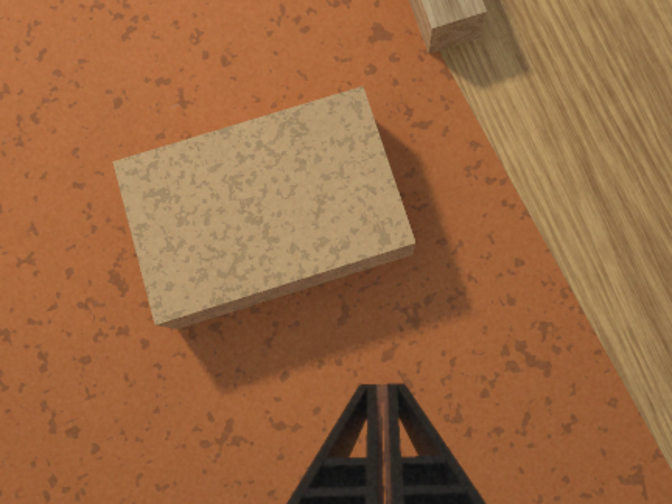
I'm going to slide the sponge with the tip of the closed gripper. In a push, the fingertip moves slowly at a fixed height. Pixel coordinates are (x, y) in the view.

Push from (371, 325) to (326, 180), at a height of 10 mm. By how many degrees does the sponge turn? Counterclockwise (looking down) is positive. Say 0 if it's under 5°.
30
